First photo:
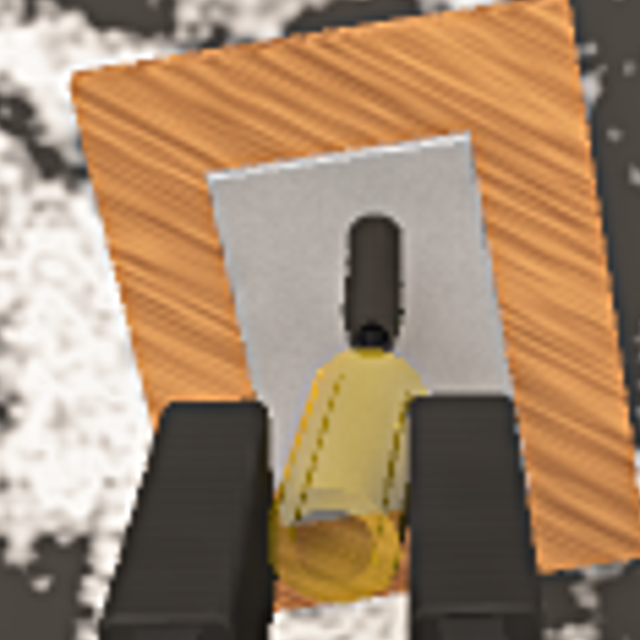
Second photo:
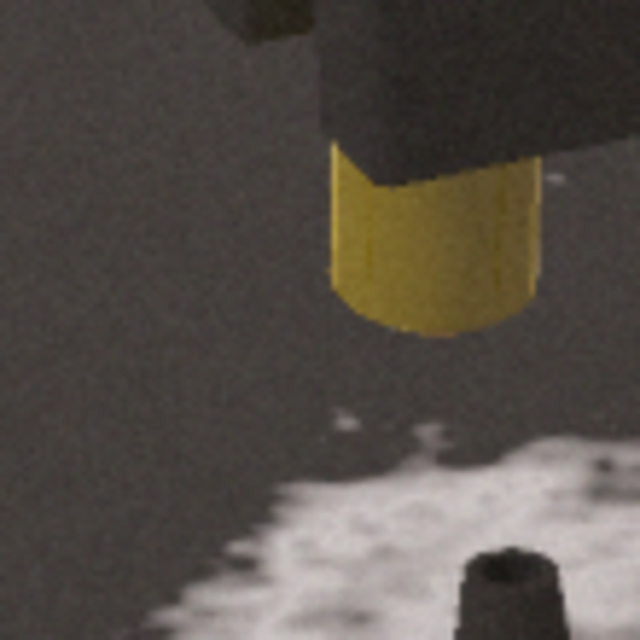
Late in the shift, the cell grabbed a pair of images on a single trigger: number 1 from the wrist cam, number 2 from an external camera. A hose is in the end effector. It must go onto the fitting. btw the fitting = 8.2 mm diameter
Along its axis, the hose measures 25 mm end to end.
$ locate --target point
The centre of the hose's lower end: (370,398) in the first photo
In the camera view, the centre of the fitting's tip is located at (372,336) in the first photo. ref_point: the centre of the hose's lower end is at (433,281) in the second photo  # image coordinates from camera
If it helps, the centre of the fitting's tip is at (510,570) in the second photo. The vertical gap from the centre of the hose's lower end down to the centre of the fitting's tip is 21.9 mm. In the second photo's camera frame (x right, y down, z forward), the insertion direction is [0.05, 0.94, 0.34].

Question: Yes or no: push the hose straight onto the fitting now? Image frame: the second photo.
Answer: No. Swing the hose's tail end 3° to the left and 7° away from the viewer, pivoting on its leading end. Move the hose 5 mm to the right and 1 mm away from the viewer. Then push it straight on.
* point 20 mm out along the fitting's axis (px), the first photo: (369,426)
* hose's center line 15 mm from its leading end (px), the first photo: (349,480)
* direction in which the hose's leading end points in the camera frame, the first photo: [0.11, -0.27, 0.96]
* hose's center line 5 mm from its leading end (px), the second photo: (435,215)
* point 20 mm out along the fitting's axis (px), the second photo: (503,296)
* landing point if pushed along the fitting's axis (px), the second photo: (441,581)
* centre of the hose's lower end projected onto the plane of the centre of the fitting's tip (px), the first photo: (373,303)
